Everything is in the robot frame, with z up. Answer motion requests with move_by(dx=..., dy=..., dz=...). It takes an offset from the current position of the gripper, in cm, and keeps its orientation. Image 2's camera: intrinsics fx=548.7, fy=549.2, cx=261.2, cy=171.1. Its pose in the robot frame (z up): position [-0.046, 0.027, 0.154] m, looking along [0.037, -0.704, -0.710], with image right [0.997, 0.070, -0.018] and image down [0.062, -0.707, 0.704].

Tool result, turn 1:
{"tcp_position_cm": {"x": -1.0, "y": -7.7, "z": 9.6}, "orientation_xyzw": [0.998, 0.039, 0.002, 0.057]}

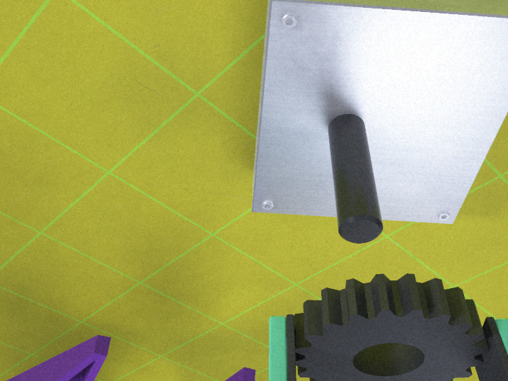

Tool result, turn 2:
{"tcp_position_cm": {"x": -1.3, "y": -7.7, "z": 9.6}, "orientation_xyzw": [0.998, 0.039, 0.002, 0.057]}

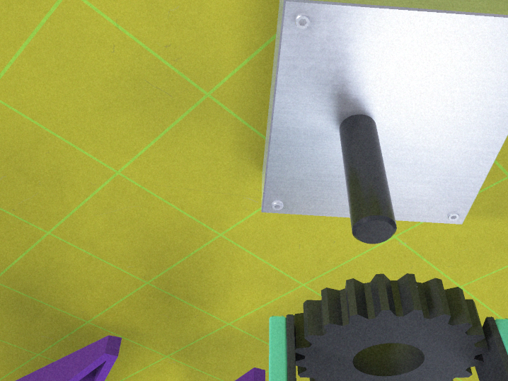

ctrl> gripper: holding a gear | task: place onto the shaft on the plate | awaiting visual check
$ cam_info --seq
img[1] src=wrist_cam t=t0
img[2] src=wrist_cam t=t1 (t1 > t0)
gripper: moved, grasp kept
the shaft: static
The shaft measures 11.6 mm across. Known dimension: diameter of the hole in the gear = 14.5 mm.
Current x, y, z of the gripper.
{"x": -1.3, "y": -7.7, "z": 9.6}
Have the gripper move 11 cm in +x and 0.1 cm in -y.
move_by(dx=11.0, dy=-0.1, dz=0.0)
